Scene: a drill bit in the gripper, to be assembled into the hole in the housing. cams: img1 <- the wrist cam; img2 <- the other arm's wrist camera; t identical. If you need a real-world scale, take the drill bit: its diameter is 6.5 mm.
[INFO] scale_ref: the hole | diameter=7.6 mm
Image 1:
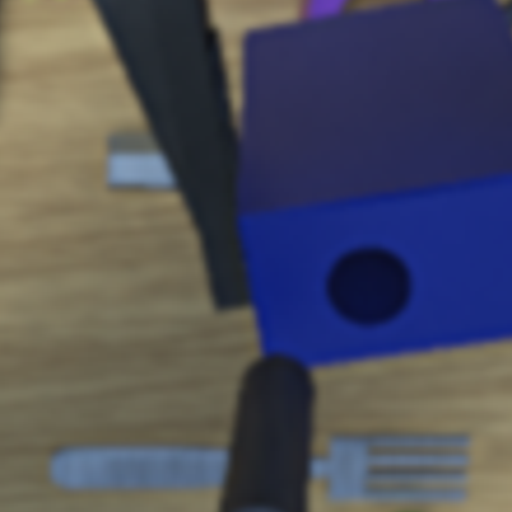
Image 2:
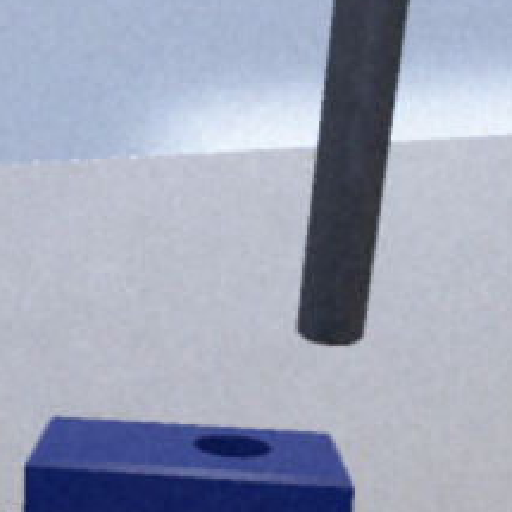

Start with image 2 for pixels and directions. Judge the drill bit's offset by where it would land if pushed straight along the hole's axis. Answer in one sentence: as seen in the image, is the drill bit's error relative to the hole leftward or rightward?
Its error is rightward.

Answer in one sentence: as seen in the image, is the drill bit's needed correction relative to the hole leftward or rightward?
Its needed correction is leftward.

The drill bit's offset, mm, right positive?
9 mm

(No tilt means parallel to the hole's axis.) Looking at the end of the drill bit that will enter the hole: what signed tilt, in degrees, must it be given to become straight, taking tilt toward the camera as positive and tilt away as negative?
5°

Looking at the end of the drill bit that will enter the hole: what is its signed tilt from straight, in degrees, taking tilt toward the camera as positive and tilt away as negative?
-5°

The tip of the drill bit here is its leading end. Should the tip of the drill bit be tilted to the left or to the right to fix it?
The tip should be tilted to the right.

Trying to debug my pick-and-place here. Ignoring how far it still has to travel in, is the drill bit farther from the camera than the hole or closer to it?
Farther

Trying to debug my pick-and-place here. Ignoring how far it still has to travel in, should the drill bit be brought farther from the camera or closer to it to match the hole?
Closer
